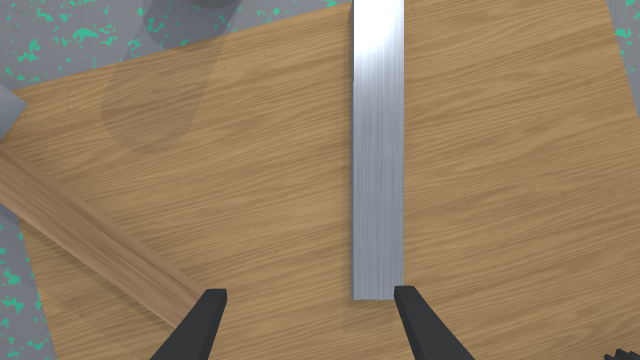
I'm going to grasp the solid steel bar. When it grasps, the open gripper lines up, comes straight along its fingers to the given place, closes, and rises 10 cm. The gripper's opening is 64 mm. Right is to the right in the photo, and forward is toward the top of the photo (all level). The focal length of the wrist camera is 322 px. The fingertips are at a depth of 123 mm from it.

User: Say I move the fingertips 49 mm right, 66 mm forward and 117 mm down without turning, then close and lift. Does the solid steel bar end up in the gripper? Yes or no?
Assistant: Yes

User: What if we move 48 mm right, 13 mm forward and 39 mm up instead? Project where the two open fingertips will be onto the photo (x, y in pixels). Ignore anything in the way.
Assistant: [371, 292] and [608, 288]

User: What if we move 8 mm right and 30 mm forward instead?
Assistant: [248, 214] and [414, 212]

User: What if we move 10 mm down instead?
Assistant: [232, 285] and [388, 283]

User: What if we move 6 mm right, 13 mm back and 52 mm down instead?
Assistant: [263, 284] and [381, 282]
